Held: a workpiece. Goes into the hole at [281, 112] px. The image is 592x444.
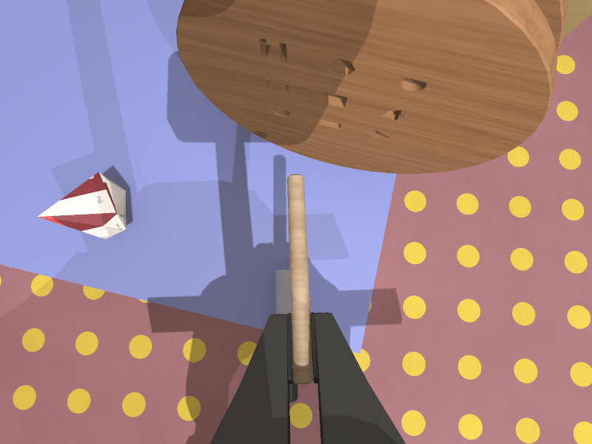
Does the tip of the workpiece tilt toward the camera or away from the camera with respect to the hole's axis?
away
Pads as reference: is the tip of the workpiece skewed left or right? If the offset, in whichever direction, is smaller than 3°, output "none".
none
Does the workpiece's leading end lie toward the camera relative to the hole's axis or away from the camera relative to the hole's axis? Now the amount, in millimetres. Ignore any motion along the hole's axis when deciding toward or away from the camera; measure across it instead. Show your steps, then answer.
Tip at (295, 176), hole at (281, 112)
Gap along the axis ≈ 24.0 mm
Pushed straight in, it lands at (311, 118)
Its miss has a component of 3.1 px toward the camera
Scale that way ≈ 1.12 px/mm
Offset = 3.1 / 1.12 = 2.8 mm
Answer: toward, 2.8 mm
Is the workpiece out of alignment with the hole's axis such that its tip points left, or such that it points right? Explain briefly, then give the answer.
Tip at (295, 176)
50 mm back along its center line: (300, 313)
If it were straight, that would be at (259, 307)
The difference has a component of 38.7 px right
At about 2.85 px/mm, that's 38.7 / 2.85 = 13.6 mm
Its back end leans asin(13.6 / 50) = 16° that way, so its tip points left
Answer: left
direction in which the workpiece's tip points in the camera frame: [-0.04, -0.96, 0.27]
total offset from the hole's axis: 12.4 mm
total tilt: 19°
